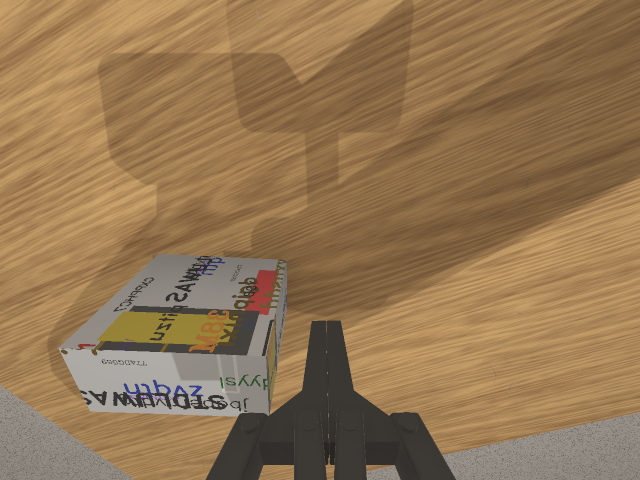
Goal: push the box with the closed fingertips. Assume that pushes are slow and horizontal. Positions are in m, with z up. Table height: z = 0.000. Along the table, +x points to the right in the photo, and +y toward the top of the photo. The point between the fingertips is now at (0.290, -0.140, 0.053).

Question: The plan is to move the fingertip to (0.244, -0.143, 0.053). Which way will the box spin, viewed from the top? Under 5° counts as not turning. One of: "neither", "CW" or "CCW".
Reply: CCW
